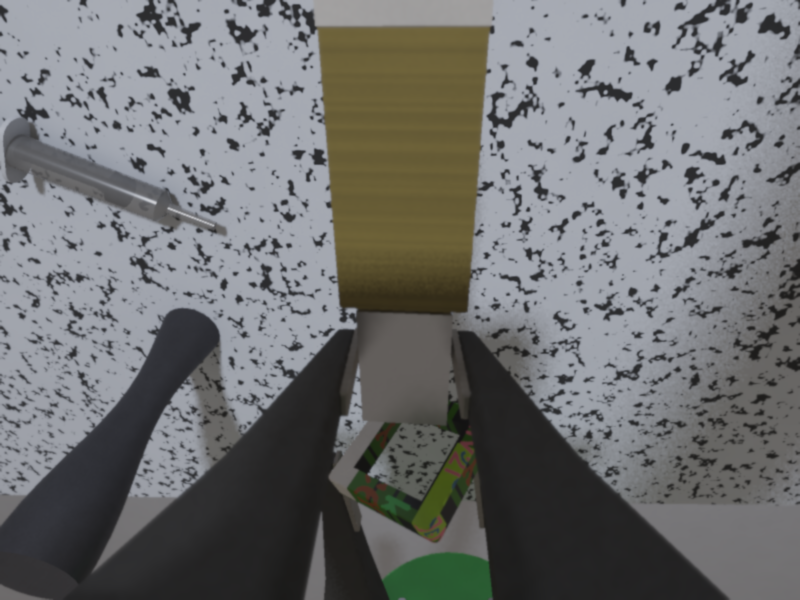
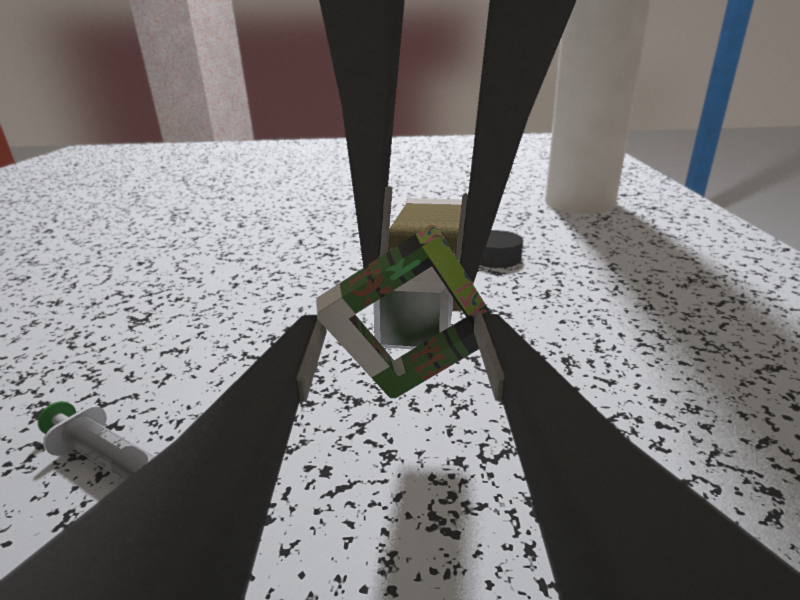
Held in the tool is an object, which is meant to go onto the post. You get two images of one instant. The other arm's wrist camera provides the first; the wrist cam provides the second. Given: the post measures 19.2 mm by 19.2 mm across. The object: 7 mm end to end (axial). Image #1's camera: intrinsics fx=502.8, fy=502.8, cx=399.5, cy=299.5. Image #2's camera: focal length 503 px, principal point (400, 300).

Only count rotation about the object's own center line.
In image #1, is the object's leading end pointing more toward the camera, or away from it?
Toward
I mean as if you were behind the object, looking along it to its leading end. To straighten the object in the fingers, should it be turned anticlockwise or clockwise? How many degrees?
31.1° clockwise
